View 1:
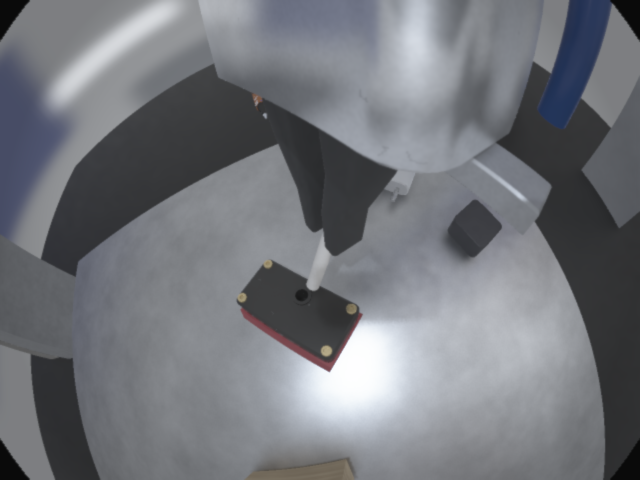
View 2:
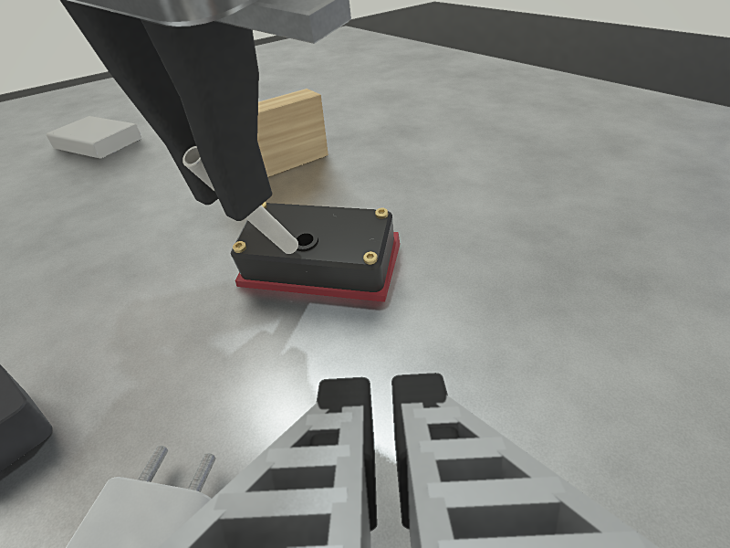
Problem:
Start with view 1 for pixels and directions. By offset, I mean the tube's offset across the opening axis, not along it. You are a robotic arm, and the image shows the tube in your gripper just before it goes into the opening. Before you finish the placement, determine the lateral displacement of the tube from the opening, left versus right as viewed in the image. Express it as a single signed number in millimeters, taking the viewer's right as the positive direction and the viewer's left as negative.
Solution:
+9.3 mm
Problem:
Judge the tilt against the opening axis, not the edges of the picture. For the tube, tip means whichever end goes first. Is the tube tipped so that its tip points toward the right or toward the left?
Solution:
Its tip points toward the left.
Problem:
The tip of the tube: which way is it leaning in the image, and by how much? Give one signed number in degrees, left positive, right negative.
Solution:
20°
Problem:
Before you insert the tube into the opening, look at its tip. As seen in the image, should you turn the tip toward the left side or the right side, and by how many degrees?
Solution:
The right side, 20 degrees
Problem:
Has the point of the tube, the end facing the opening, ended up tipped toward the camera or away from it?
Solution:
Toward the camera
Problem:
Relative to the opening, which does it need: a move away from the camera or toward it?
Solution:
toward
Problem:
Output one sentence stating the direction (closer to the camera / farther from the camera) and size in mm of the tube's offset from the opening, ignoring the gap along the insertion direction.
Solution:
The tube is 2.8 mm farther from the camera.
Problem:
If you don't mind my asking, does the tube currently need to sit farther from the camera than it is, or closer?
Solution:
closer
